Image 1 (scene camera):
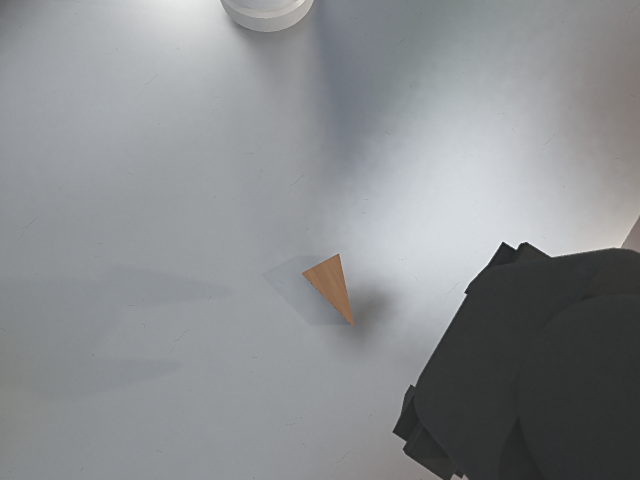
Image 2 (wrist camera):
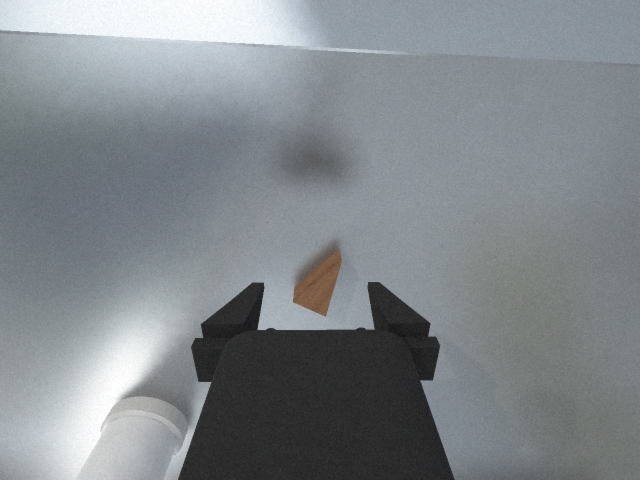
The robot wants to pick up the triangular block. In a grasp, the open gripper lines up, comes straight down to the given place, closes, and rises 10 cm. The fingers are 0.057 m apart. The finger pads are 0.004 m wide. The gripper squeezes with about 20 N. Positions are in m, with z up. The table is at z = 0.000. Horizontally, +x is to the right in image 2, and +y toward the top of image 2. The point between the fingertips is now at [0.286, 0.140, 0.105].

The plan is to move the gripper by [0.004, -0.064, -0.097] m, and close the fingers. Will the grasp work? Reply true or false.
true

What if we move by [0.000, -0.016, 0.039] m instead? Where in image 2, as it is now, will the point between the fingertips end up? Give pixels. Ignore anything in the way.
[316, 360]

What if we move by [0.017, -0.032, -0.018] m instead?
[342, 310]

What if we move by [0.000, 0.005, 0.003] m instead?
[316, 279]

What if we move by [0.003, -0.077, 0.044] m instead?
[322, 453]

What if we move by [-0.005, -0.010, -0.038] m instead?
[308, 265]

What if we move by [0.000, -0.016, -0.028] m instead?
[316, 281]

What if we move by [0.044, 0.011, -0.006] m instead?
[394, 261]
